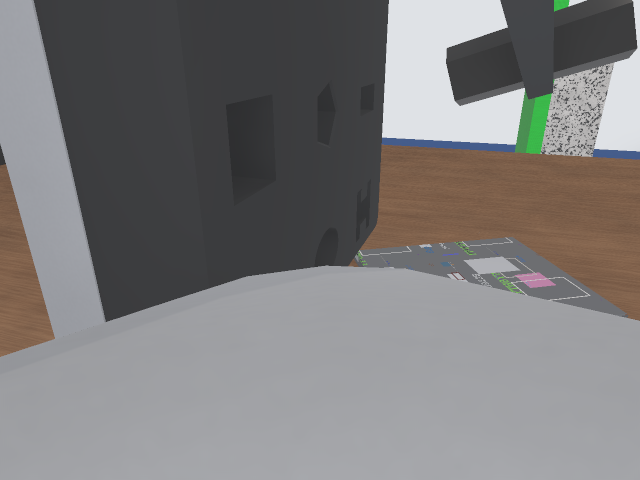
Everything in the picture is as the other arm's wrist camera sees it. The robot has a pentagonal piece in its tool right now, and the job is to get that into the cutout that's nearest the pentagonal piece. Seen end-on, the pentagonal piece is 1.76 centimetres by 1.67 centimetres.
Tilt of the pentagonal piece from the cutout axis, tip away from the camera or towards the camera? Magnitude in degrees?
away, 2 degrees
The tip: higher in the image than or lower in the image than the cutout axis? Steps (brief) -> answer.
Tip at (452, 78), cutout at (327, 116)
Gap along the axis ≈ 38.0 mm
Pushed straight in, it lands at (332, 76)
Its miss has a component of 40.2 px up in the image
Scale that way ≈ 3.21 px/mm
Offset = 40.2 / 3.21 = 12.5 mm
Answer: higher
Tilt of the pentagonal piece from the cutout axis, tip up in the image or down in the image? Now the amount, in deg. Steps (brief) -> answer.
Tip at (452, 78)
30 mm back along its center line: (564, 44)
If it were straight, that would be at (563, 81)
The difference has a component of 37.3 px up in the image
At about 3.96 px/mm, that's 37.3 / 3.96 = 9.4 mm
Its tail end leans asin(9.4 / 30) = 18° that way, so its tip points down in the image
Answer: down, 18 degrees
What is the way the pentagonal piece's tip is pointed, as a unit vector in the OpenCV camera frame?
[-0.89, 0.16, 0.43]
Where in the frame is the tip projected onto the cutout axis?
(446, 122)
